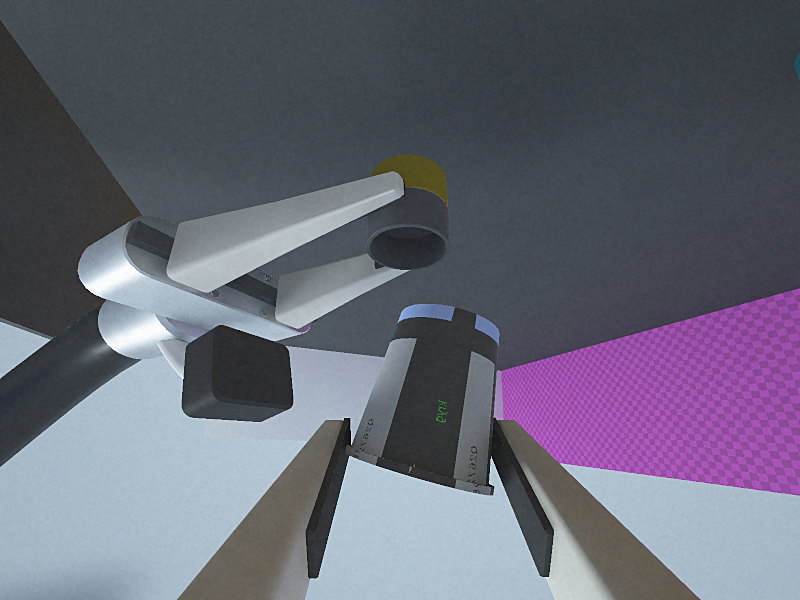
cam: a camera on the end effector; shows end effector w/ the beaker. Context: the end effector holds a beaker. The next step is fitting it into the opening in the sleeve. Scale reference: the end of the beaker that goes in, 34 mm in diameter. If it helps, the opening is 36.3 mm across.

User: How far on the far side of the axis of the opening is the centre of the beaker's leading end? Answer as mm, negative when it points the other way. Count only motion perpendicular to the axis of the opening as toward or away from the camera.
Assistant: -26.0

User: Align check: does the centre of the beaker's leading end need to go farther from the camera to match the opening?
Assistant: Yes

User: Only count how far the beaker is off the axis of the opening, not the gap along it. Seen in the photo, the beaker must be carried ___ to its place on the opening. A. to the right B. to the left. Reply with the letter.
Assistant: B

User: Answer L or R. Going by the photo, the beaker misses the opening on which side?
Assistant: R

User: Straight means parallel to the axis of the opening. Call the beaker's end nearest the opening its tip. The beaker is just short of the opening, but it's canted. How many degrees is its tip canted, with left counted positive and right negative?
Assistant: -14.4°
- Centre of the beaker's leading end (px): [448, 326]
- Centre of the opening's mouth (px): [408, 250]
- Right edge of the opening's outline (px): [446, 248]
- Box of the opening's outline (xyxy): [369, 227, 446, 268]
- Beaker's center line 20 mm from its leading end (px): [436, 383]
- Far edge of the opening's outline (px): [410, 268]
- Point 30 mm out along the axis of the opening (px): [408, 308]
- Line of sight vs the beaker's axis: 69.6°
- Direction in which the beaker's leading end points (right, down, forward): [0.25, -0.89, 0.37]

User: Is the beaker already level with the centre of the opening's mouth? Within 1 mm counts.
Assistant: No
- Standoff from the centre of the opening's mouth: 47.5 mm
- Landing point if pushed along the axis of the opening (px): [443, 213]
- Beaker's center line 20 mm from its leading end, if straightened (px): [451, 385]
